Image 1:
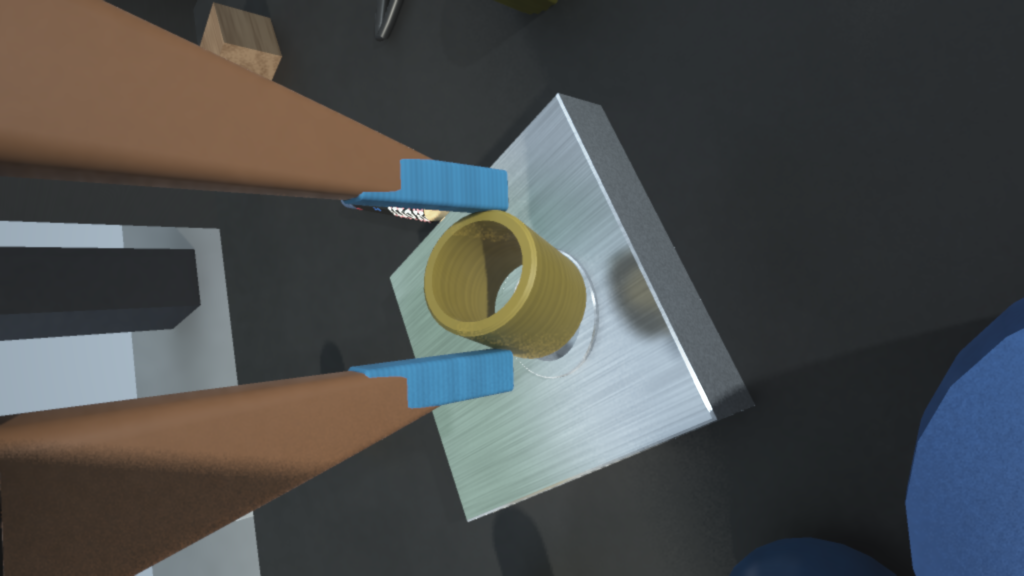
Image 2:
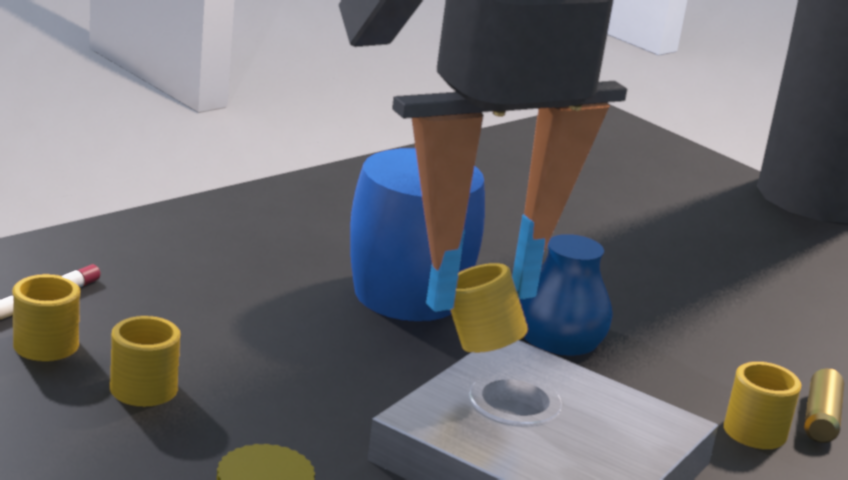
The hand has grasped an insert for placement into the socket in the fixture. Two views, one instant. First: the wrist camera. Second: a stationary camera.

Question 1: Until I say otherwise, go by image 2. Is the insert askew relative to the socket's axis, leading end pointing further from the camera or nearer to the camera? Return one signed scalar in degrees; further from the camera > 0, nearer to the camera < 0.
-4

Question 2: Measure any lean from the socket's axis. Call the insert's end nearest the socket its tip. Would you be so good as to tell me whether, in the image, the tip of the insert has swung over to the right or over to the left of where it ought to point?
It has swung 24° over to the right.

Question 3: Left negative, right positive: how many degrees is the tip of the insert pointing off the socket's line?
24°

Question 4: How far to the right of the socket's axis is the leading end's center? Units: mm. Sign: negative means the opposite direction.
-13

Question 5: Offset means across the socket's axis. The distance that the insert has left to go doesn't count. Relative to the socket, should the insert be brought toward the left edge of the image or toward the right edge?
It should be brought toward the right edge.

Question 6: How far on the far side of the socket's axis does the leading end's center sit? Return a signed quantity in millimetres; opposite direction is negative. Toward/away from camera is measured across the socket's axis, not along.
11

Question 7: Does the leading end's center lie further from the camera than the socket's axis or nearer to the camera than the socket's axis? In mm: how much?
11 mm further

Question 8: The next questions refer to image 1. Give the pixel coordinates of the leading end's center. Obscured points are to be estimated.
(533, 303)

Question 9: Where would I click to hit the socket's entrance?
(544, 312)

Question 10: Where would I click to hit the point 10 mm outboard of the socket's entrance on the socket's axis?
(519, 315)

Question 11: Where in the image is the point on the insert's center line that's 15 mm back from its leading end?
(504, 286)

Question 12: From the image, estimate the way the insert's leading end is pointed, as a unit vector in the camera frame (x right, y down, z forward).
[0.48, 0.27, 0.84]

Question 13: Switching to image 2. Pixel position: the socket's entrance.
(515, 397)

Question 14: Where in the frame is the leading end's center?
(494, 337)

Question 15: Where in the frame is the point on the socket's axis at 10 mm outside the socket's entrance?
(519, 376)

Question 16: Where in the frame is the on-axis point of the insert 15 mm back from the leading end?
(484, 304)

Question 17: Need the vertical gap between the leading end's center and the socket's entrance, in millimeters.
20

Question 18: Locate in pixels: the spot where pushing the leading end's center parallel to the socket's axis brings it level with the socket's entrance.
(488, 379)

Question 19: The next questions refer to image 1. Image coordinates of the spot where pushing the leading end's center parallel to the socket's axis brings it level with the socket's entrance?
(586, 299)

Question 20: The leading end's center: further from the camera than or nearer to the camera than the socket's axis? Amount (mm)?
17 mm nearer

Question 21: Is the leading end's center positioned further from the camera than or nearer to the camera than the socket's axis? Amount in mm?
17 mm nearer
